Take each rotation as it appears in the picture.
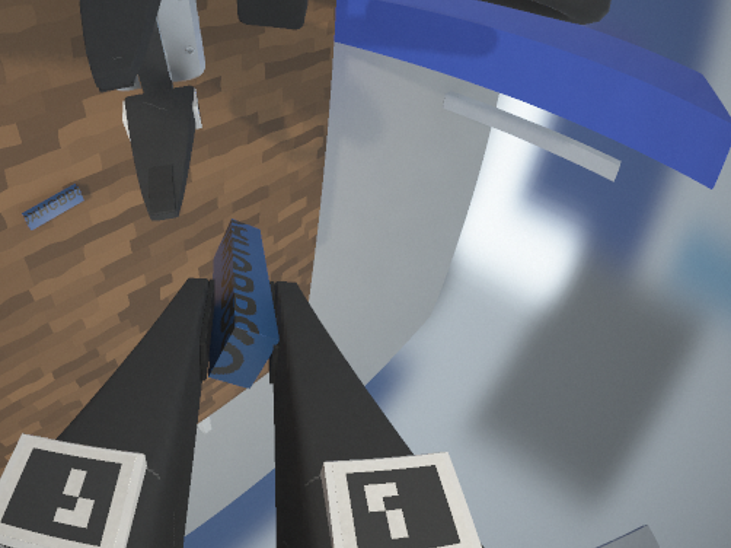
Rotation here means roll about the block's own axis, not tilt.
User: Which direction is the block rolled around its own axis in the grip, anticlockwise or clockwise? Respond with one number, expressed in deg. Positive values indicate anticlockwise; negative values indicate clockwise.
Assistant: -21

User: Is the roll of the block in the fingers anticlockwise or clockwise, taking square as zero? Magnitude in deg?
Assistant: 21° clockwise
